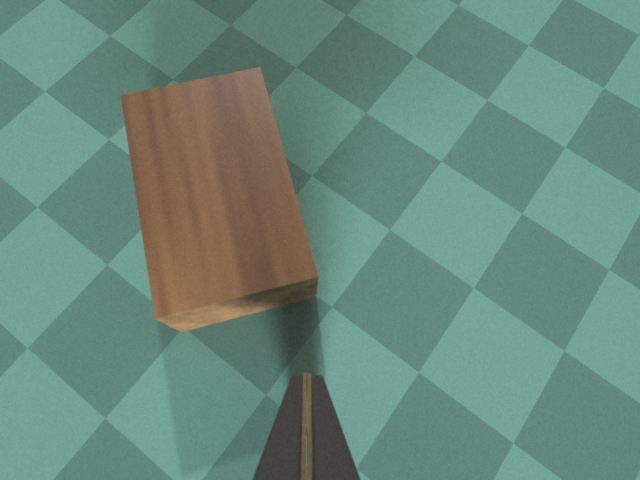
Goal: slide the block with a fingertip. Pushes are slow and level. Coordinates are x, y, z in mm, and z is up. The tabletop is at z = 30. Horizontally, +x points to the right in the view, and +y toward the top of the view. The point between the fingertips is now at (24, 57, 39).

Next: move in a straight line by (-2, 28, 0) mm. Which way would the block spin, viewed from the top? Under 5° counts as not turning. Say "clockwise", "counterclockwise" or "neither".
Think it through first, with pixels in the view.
The push goes from (306, 407) to (301, 272).
In the view, it goes mostly up.
The center of mass is at (221, 198).
The push's line passes right of the center of mass.
Pushing up, right of the center of mass, turns it counterclockwise.
Answer: counterclockwise
